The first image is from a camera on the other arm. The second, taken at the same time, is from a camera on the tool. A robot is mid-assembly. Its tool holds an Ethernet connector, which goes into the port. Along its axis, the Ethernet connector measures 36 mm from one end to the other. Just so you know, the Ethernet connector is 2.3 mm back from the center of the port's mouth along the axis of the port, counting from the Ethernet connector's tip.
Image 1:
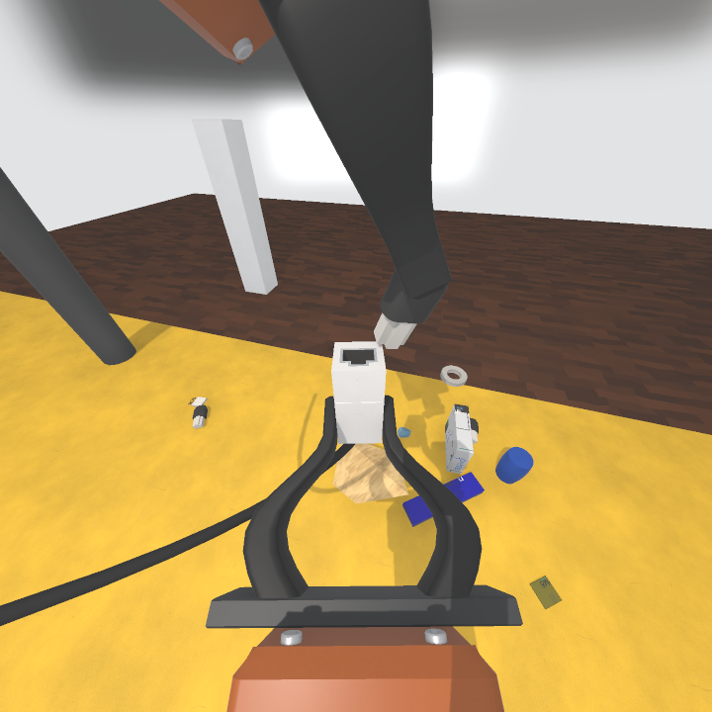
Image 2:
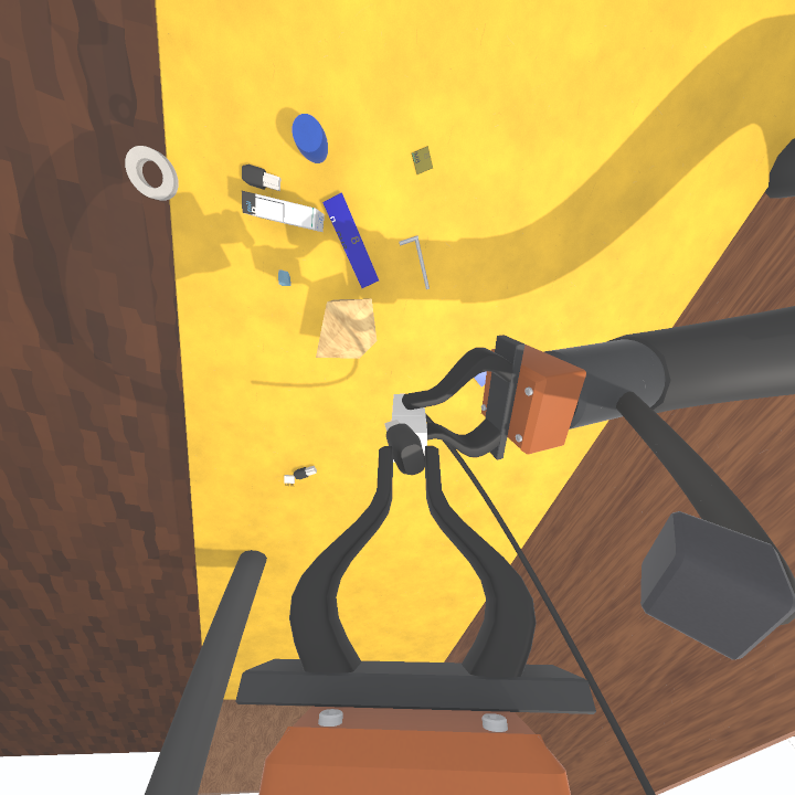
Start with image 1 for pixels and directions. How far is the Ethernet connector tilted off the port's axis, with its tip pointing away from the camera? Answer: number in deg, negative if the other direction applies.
15
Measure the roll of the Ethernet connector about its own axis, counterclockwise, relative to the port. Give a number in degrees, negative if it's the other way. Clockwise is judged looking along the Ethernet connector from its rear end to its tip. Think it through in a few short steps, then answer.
Across its tip, its midline runs from [375, 338] to [401, 339]
Matched to the port, that would run from [374, 335] to [401, 341]
So it's rolled about 11° counterclockwise
Answer: 11
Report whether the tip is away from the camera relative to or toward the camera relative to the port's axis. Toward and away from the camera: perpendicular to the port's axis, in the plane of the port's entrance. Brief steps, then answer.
Image 1: tip at [388, 338], port at [358, 355]
Image 2: tip at [393, 431], port at [409, 447]
Let g be the gap along the axis, d the offset away from image 1's camera, and s the offset to the right in image 1
s ≈ 11.7 mm
In image 1 it looks 6.5 mm out along the axis: 0.81 g + 0.59 d - 0.04 s = 6.5
In image 2 it looks -7.8 mm across the axis (right is positive): -1.0 d + 0.08 s = -7.8
Solving: g = 2.2 mm, d = 8.7 mm
Answer: Away
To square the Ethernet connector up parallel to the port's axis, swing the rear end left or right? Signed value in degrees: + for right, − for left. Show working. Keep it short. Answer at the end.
Tip at [388, 338]
20 mm back along its center line: [408, 301]
If it were straight, that would be at [391, 291]
The difference has a component of 16.8 px right
At about 2.85 px/mm, that's 16.8 / 2.85 = 5.9 mm
Its rear end leans asin(5.9 / 20) = 17° that way, so its tip points left
Answer: -17
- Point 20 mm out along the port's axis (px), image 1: [357, 307]
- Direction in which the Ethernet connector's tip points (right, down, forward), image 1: [-0.26, 0.60, 0.76]
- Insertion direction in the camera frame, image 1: [0.02, 0.81, 0.59]
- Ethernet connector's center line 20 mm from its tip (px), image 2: [403, 445]
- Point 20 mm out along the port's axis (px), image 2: [409, 474]
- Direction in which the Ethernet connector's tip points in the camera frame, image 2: [-0.23, -0.20, 0.95]
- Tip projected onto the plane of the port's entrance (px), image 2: [393, 428]
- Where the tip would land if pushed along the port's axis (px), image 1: [387, 343]
